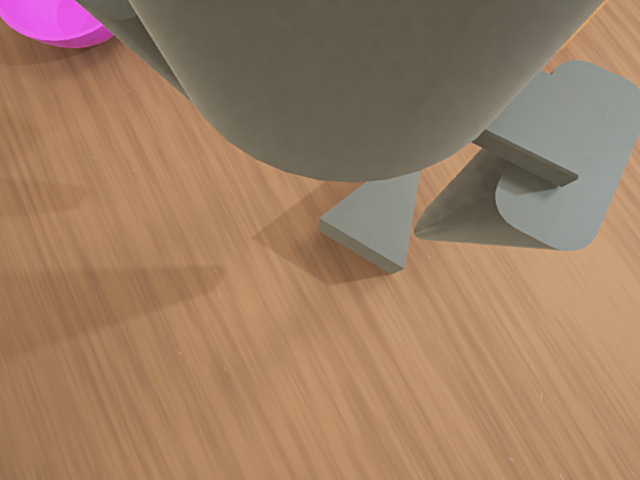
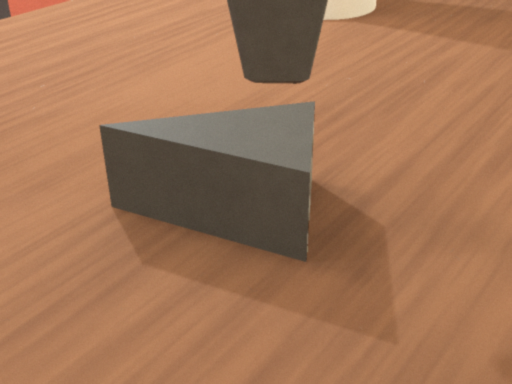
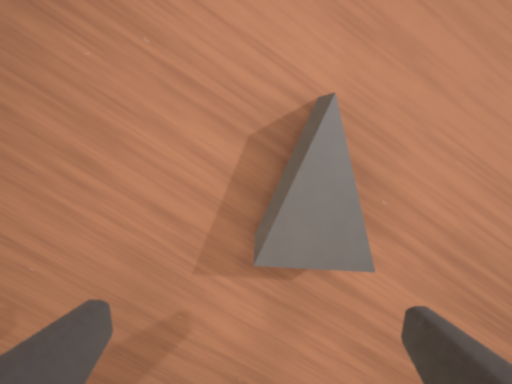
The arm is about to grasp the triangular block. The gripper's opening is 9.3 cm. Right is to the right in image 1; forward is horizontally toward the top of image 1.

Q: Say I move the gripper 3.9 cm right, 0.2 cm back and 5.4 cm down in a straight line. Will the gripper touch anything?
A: No
